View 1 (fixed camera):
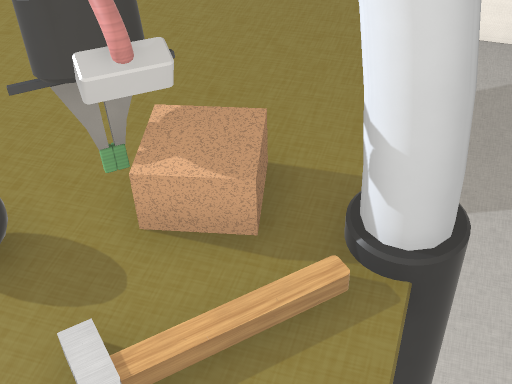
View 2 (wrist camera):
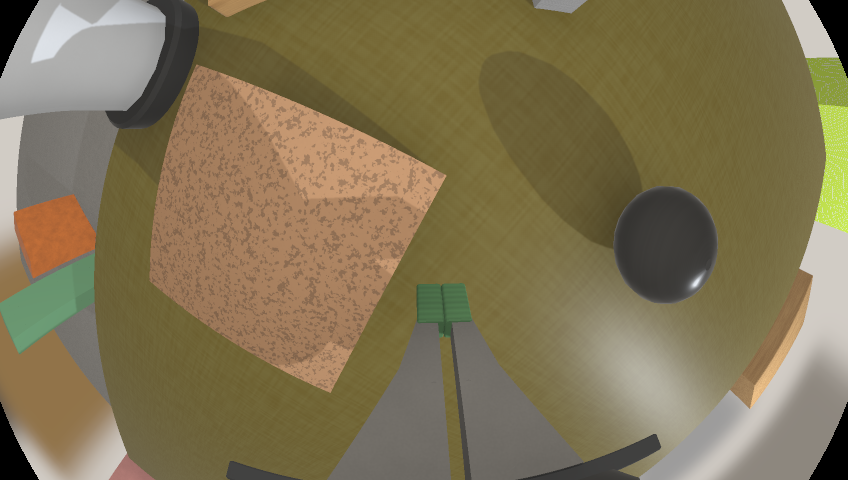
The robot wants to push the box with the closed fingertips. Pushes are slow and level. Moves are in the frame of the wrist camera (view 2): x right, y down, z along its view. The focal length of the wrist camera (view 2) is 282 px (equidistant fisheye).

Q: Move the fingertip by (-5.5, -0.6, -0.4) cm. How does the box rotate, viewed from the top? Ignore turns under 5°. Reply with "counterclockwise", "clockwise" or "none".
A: clockwise

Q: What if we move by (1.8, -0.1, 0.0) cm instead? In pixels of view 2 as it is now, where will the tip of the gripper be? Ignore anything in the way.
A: (482, 289)

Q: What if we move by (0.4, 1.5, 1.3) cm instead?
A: (447, 318)

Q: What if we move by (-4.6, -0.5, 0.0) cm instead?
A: (331, 279)

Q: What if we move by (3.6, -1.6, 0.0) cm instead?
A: (523, 252)

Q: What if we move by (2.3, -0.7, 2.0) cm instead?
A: (485, 270)

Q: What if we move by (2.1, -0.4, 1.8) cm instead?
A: (482, 276)
